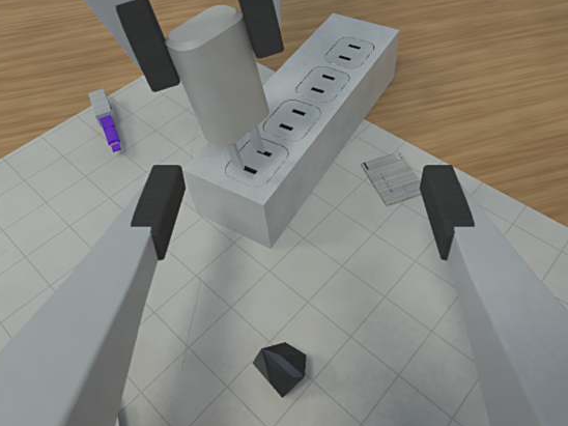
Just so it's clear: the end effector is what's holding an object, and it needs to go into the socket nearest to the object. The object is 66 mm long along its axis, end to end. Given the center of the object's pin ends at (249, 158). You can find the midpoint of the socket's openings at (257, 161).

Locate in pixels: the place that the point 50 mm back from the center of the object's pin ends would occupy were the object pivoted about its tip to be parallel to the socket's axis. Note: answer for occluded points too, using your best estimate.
(232, 64)
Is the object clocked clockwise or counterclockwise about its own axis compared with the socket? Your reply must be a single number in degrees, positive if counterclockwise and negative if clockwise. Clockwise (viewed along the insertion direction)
-13
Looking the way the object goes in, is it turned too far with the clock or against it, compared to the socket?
With it
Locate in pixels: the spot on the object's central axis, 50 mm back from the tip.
(216, 62)
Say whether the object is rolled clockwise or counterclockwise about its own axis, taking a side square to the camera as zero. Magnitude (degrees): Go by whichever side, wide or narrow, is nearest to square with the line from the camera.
counterclockwise, 30 degrees
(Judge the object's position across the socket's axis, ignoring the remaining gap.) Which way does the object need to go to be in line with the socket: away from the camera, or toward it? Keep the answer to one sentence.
It needs to go away from the camera.
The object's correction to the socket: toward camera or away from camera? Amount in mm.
Away from camera, 9 mm.
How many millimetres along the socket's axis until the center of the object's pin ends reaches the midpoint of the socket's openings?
12 mm
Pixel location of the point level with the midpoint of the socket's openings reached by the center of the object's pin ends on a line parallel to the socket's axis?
(252, 175)
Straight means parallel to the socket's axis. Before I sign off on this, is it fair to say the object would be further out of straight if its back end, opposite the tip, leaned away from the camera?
Yes
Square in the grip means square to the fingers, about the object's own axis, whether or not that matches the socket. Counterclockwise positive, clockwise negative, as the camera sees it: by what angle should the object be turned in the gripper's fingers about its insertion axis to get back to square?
-30°
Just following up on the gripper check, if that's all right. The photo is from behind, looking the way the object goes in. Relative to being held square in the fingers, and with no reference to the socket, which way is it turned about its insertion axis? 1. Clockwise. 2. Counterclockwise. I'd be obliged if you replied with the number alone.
2
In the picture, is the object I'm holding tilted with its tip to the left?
No
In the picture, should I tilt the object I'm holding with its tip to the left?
Yes
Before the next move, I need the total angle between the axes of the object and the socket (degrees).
8 degrees
